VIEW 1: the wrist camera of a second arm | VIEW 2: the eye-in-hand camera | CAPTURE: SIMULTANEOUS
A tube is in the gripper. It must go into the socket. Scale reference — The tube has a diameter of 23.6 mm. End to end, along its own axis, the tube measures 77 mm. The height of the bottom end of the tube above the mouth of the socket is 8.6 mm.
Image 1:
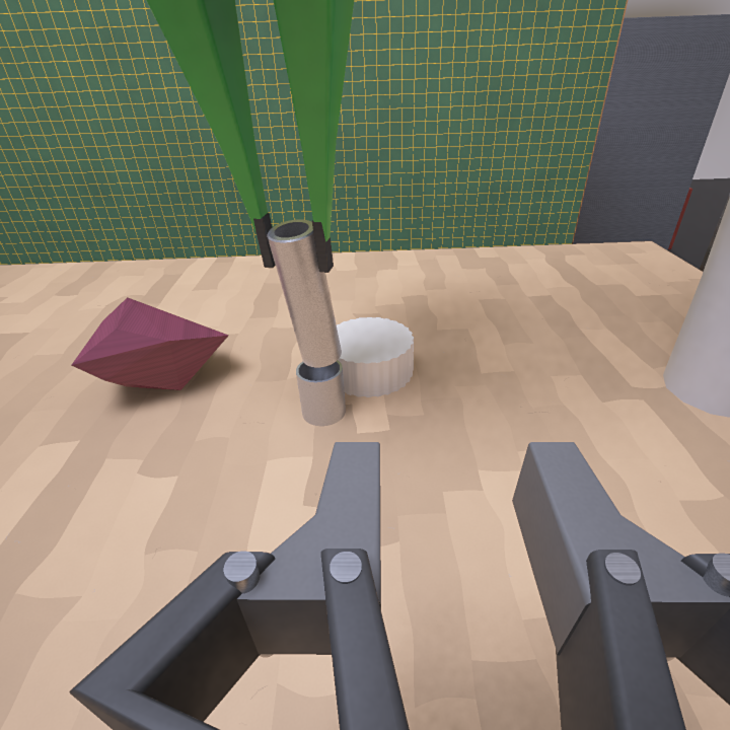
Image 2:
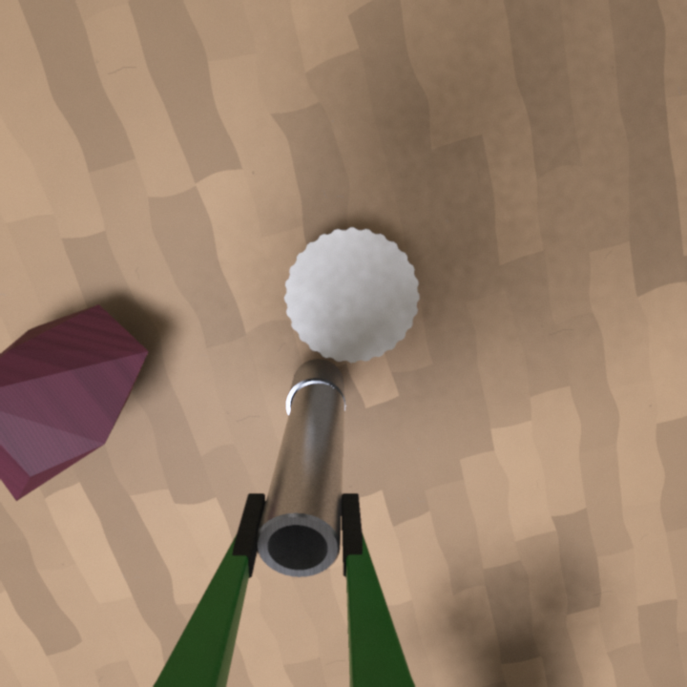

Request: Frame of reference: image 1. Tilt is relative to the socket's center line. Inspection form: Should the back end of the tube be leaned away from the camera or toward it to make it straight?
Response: The back end should be leaned 7° away from the camera.
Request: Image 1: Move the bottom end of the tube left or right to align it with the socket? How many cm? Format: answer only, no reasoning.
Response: 0.25 cm left
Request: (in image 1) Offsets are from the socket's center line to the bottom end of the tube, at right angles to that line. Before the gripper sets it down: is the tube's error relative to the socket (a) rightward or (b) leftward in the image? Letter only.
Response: a
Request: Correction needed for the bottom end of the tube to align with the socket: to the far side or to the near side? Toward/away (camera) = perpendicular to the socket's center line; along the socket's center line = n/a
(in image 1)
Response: near side
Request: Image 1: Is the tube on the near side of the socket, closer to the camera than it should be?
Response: No
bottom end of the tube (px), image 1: [321, 353]
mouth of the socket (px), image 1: [319, 368]
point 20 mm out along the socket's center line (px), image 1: [315, 339]
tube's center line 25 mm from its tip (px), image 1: [313, 319]
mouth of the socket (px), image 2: [316, 406]
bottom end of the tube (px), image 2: [318, 406]
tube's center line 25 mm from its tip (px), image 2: [313, 439]
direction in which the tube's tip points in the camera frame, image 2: [0.01, -0.37, 0.93]
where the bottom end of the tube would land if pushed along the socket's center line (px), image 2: [318, 399]
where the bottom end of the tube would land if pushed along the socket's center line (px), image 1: [323, 366]
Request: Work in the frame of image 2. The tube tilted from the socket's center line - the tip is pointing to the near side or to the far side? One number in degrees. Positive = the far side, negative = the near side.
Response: -9
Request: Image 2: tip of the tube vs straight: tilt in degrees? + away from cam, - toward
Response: -9°
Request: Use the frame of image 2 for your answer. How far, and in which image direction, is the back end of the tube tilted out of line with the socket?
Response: 2° to the left
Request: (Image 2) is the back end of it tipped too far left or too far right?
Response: left
